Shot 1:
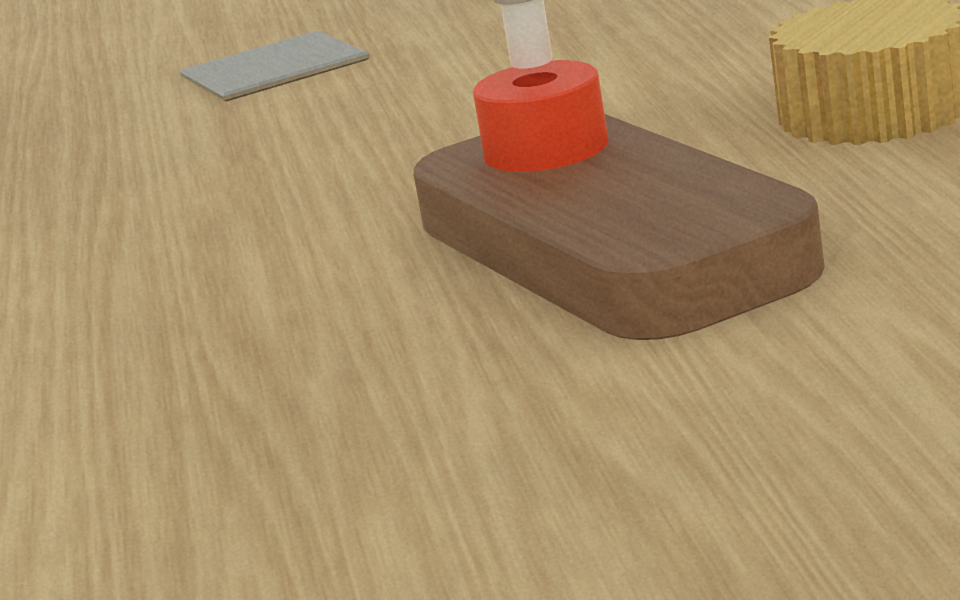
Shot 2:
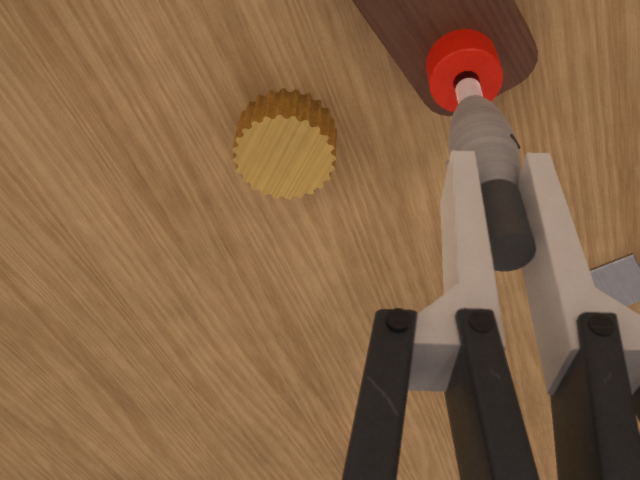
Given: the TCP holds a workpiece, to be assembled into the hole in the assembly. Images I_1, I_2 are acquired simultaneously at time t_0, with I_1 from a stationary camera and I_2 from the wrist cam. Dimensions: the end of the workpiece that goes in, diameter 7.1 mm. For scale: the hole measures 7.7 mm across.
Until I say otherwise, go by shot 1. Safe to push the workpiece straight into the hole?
Yes. It's lined up and straight, so guide it straight in.
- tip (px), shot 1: [531, 62]
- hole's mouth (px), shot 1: [534, 79]
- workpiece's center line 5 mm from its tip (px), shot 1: [527, 33]
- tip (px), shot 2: [467, 88]
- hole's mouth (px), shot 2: [466, 82]
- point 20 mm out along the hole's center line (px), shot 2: [475, 120]
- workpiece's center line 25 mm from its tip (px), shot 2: [479, 137]
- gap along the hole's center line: 3.0 mm
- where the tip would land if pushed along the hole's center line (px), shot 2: [466, 82]
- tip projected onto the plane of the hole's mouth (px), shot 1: [534, 79]
